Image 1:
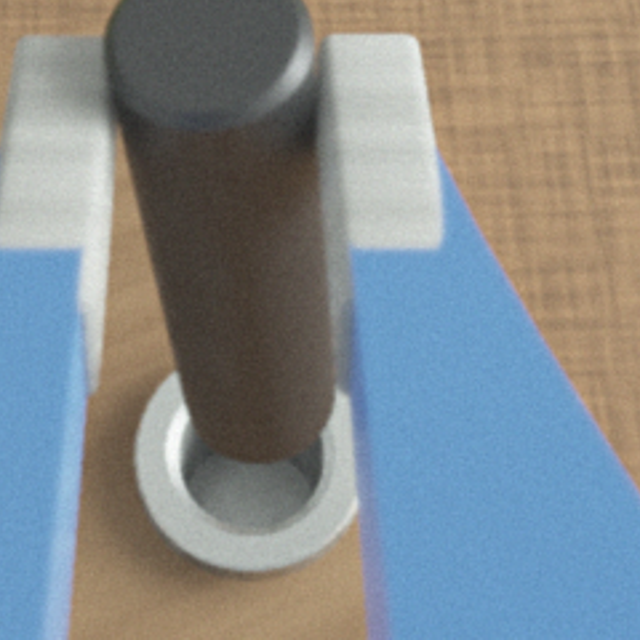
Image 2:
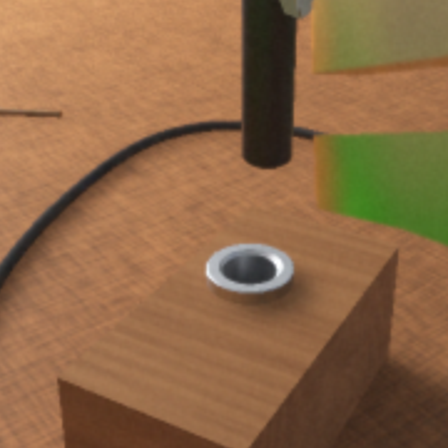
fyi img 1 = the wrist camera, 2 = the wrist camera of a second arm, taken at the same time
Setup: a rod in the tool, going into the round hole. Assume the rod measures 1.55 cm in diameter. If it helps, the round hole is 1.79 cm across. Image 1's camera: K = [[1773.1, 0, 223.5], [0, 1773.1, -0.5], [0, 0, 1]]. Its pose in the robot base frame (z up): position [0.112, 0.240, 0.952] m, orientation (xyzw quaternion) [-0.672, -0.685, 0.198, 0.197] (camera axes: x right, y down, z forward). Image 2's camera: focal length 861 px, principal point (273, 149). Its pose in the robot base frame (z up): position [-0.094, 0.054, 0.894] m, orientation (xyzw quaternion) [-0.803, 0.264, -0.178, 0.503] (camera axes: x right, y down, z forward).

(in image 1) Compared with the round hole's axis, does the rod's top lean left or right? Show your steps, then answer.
Tip at (260, 394)
50 mm back along its center line: (222, 136)
If it were straight, that would be at (273, 170)
The difference has a component of 53.3 px left
At about 12.78 px/mm, that's 53.3 / 12.78 = 4.2 mm
Its top leans asin(4.2 / 50) = 5° that way, so its tip points right
So: left
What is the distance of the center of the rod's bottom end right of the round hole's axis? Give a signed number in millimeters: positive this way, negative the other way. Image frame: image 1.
0.7
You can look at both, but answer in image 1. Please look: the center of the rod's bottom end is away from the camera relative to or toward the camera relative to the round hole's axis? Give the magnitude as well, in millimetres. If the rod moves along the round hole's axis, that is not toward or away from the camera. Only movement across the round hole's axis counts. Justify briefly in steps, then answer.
Image 1: tip at (260, 394), round hole at (251, 451)
Image 2: tip at (267, 157), round hole at (250, 266)
Let g be the gap along the axis, d the offset away from image 1's camera, and s the offset to the right in image 1
s ≈ 0.7 mm
In image 1 it looks 5.6 mm out along the axis: 0.31 g + 0.95 d = 5.6
In image 2 it looks 33.1 mm out along the axis: 0.84 g - 0.3 d + 0.46 s = 33.1
Solving: g = 36.8 mm, d = -6.1 mm
So: 6.1 mm toward
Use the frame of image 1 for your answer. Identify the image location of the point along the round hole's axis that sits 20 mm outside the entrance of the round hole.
(254, 393)
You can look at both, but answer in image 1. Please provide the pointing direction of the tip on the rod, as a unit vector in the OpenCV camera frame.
[0.08, 0.59, 0.81]
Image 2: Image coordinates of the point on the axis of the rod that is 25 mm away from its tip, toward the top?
(268, 84)
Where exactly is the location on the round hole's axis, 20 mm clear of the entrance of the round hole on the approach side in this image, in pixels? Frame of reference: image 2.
(250, 211)
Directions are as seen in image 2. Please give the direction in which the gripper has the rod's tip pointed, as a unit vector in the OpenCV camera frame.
[-0.02, 0.85, 0.52]
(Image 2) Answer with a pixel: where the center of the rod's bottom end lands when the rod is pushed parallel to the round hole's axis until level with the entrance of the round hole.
(265, 259)
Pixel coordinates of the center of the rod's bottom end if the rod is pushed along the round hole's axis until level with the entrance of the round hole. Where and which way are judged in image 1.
(254, 502)
